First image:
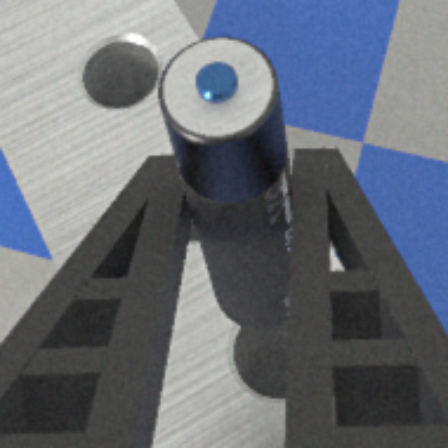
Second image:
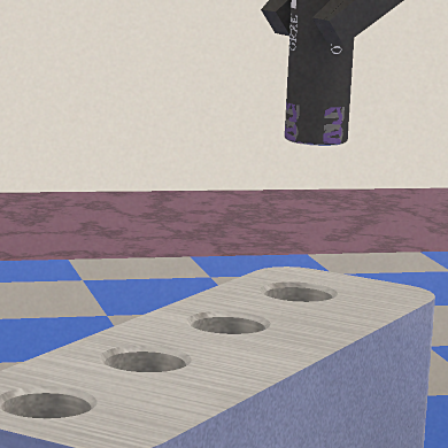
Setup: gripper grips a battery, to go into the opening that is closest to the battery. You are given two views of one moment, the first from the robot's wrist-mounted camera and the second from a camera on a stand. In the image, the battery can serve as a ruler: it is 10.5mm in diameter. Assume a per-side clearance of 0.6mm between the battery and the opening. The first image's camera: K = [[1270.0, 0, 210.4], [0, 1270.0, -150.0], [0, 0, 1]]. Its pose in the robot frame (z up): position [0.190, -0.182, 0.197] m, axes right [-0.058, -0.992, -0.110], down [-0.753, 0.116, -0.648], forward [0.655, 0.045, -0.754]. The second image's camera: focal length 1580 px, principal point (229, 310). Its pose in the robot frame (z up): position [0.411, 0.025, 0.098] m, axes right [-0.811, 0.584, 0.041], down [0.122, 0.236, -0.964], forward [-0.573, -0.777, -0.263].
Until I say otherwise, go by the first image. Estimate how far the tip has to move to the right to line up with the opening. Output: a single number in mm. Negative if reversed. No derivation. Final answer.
0.5
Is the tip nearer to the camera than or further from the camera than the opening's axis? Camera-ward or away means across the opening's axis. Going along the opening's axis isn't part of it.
Nearer
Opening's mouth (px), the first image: (278, 349)
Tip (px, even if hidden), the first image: (260, 284)
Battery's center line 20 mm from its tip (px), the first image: (243, 206)
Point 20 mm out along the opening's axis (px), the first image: (266, 289)
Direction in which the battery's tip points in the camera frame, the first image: [0.11, 0.65, 0.75]
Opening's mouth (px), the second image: (298, 291)
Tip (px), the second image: (315, 140)
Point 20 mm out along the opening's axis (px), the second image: (304, 175)
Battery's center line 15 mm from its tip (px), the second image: (321, 49)
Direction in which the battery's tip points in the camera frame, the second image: [-0.04, 0.96, 0.26]
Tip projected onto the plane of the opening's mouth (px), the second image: (307, 291)
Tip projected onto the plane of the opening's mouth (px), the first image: (276, 362)
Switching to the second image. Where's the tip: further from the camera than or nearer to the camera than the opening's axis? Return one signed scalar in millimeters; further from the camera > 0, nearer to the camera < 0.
0.8
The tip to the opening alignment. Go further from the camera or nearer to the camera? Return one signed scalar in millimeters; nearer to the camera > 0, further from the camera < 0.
0.8
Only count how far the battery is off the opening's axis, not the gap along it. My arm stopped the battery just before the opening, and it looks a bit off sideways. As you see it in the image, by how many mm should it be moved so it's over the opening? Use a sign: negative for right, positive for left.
+1.5 mm
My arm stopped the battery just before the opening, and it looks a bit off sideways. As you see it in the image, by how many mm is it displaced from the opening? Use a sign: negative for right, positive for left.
-1.5 mm
